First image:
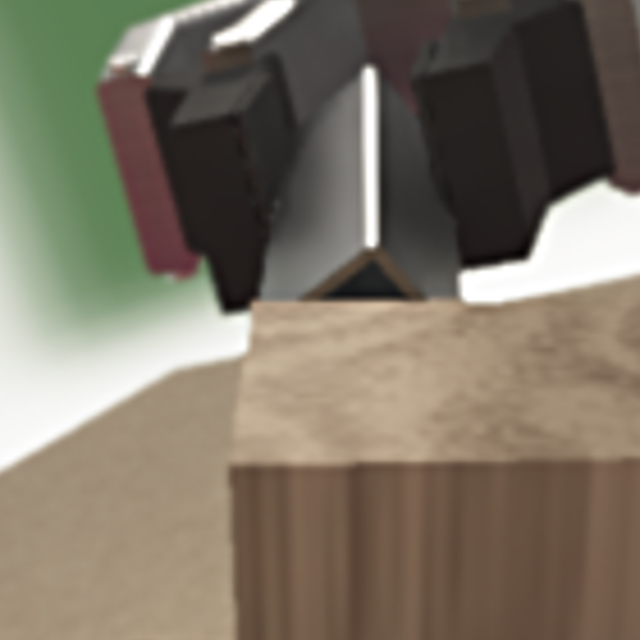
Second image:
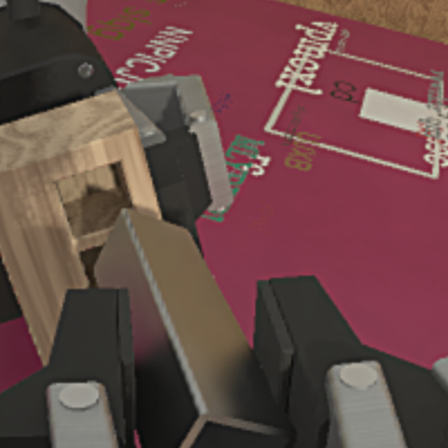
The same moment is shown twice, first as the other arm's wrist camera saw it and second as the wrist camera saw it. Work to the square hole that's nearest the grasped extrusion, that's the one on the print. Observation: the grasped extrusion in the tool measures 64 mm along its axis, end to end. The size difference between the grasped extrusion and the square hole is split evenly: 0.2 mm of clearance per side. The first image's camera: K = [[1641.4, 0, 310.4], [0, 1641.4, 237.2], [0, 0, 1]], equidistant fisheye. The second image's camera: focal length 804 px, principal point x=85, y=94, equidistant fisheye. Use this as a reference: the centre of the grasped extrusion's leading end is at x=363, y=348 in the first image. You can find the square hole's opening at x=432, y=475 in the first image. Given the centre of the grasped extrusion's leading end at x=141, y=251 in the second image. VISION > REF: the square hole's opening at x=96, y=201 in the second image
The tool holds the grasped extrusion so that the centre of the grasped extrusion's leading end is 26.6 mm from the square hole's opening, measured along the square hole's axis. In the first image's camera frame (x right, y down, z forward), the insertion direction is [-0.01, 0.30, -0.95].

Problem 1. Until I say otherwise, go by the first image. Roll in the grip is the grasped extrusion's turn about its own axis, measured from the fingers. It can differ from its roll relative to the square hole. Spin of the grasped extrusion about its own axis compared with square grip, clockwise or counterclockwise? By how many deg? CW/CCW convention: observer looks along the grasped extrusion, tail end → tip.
clockwise, 26°
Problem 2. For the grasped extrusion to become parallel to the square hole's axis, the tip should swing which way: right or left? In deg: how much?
right, 1°
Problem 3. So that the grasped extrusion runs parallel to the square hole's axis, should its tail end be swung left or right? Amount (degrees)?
left, 1°
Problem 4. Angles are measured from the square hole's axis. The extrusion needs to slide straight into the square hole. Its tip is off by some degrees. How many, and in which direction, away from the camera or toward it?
3 degrees, away from the camera.
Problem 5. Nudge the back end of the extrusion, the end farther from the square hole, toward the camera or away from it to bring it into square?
Away from it
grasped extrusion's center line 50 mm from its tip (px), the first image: x=364, y=179
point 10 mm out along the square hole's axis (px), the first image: x=426, y=422
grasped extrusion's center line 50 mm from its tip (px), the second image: x=201, y=403
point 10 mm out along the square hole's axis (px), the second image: x=104, y=221
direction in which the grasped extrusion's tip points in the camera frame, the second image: [-0.11, -0.27, 0.96]
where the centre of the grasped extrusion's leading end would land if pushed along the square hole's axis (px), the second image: x=117, y=194
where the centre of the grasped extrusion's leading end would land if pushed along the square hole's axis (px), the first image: x=368, y=474
